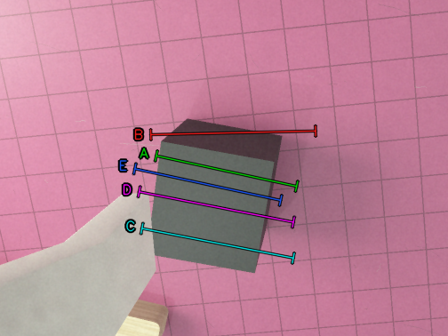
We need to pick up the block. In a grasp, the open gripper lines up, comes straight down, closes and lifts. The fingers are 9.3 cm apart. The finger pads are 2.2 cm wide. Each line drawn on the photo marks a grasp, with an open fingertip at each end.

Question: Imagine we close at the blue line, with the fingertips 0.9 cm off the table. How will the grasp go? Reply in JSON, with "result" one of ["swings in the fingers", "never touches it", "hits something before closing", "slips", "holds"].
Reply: {"result": "holds"}
